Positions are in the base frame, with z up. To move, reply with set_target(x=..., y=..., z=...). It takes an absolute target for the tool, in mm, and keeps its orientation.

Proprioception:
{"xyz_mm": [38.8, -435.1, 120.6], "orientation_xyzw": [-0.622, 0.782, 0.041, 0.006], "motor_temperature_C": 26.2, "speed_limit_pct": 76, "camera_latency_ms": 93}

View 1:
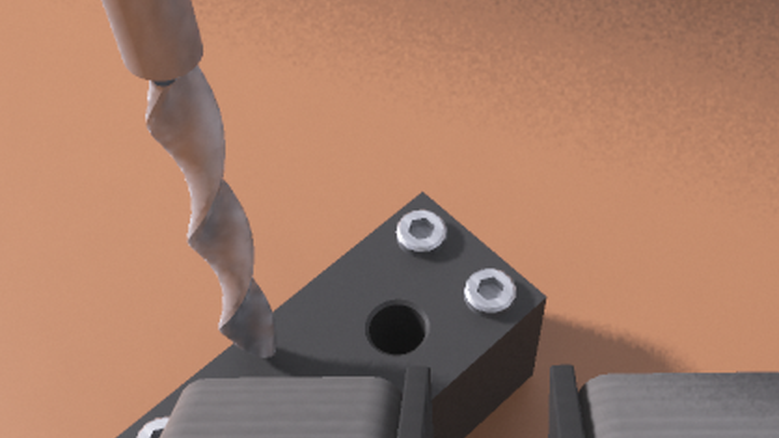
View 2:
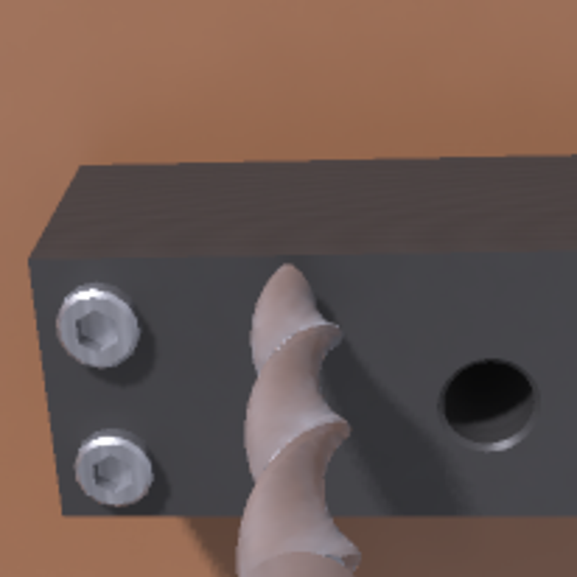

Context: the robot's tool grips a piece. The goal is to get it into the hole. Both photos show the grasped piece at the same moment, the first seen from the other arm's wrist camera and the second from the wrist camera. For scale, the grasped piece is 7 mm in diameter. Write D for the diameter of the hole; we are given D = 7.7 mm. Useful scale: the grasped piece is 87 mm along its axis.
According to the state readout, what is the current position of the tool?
[38.8, -435.1, 120.6]
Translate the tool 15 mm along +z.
set_target(x=38.8, y=-435.1, z=135.6)
